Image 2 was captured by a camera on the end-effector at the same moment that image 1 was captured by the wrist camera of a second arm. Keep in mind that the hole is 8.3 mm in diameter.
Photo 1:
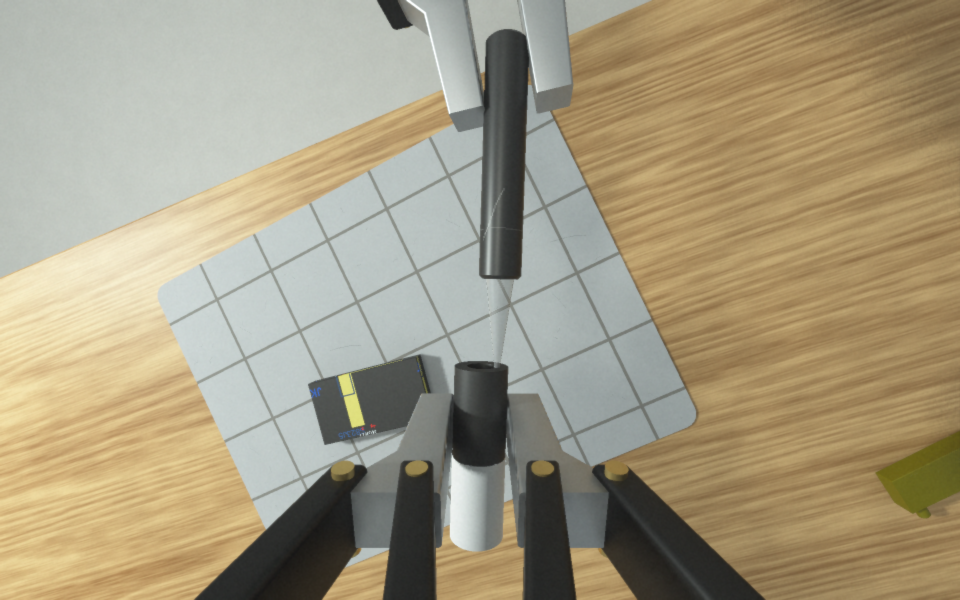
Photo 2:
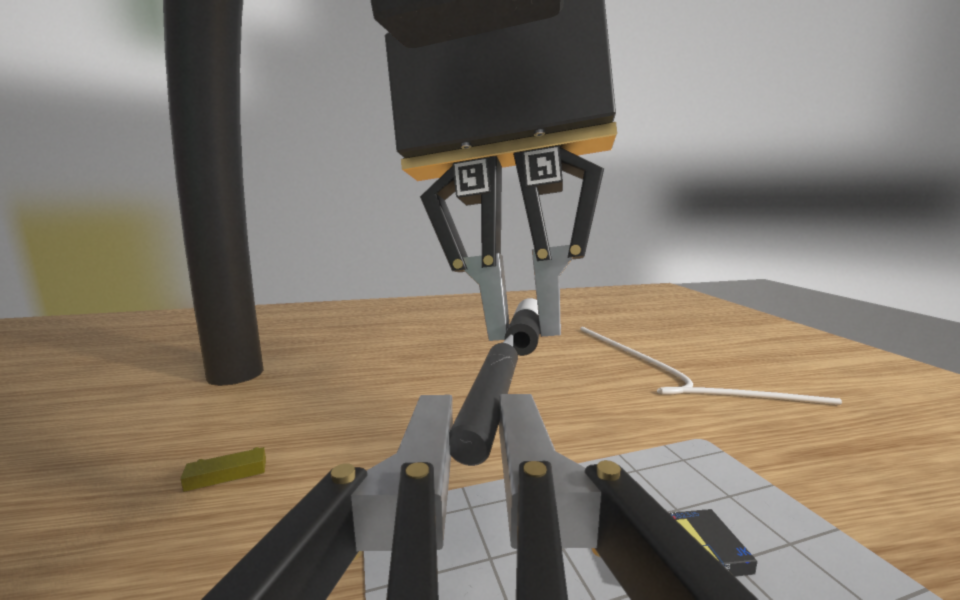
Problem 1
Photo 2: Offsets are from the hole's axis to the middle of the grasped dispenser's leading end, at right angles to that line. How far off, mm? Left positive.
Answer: 4.9 mm
